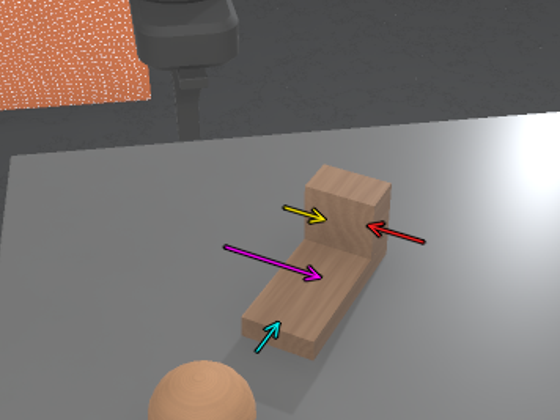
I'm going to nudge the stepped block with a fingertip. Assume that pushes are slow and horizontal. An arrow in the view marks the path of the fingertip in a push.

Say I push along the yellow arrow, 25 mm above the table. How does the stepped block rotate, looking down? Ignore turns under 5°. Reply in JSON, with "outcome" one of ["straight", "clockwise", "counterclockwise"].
{"outcome": "clockwise"}
